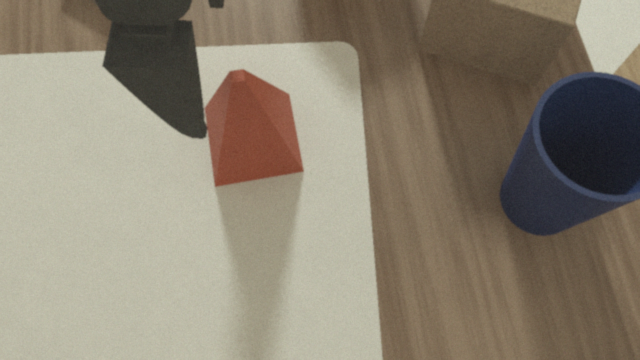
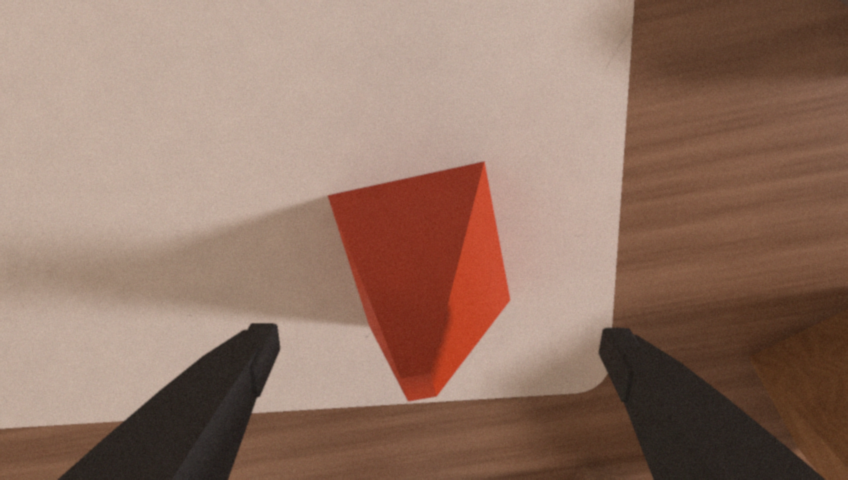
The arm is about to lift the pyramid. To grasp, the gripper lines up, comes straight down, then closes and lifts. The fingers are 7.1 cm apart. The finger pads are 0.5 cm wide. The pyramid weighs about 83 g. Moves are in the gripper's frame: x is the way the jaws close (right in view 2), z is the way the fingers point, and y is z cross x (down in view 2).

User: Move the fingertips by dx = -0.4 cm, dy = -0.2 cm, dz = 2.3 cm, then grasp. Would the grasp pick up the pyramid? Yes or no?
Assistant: No

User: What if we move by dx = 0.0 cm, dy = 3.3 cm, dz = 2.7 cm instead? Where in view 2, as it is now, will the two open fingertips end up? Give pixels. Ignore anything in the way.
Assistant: [315, 377] and [555, 380]

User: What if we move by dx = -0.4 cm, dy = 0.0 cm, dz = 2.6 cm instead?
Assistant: [291, 280] and [557, 283]

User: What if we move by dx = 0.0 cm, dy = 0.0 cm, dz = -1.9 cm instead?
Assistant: [254, 394] and [628, 399]

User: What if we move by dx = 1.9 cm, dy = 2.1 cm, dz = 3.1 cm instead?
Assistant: [378, 336] and [622, 339]

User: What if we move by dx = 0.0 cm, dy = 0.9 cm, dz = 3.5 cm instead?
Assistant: [314, 292] and [559, 295]

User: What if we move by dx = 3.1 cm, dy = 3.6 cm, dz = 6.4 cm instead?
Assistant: [423, 320] and [620, 322]
